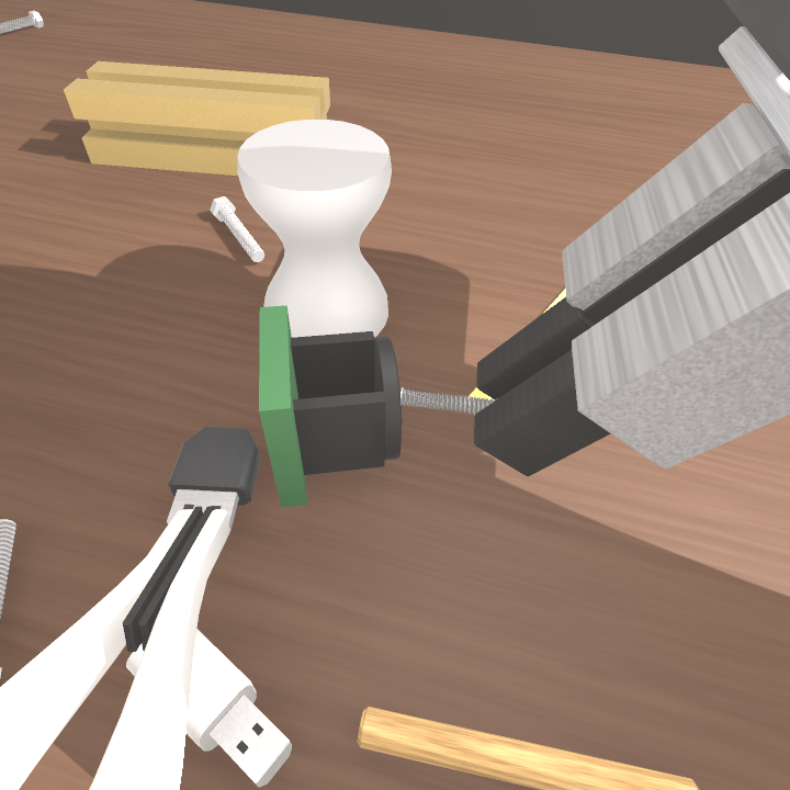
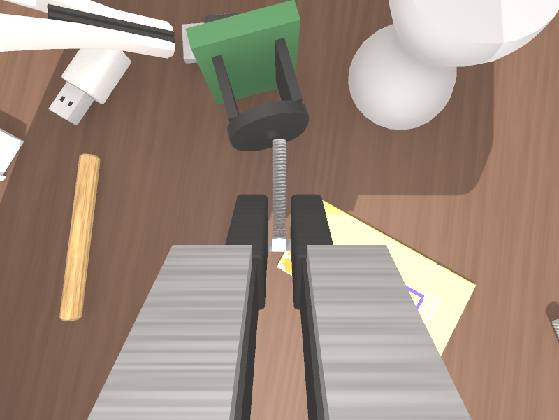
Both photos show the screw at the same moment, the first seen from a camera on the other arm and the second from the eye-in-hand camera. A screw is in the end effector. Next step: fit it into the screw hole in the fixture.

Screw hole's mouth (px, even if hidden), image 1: (392, 398)
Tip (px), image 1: (400, 396)
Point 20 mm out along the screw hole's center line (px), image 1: (472, 390)
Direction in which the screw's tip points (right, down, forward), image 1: [-0.99, -0.12, 0.05]
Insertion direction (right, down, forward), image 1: [-0.99, 0.09, -0.11]
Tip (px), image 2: (279, 140)
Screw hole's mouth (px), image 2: (271, 134)
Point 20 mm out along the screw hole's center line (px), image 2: (288, 192)
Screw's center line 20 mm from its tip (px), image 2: (279, 200)
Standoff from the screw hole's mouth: 2.2 mm
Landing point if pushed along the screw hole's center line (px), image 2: (277, 134)
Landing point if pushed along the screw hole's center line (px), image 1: (391, 397)
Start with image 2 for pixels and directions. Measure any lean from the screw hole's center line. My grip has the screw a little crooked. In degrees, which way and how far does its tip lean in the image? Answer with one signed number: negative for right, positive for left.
-16°
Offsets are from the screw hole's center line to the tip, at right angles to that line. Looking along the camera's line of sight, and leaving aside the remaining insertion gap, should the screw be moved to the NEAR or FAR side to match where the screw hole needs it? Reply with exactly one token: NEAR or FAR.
NEAR
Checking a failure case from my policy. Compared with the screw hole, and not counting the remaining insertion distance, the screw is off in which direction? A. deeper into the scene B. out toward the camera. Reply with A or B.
A
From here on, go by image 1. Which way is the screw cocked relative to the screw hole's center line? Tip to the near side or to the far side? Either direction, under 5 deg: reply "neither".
Far side
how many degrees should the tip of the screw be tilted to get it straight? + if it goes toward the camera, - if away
+10°
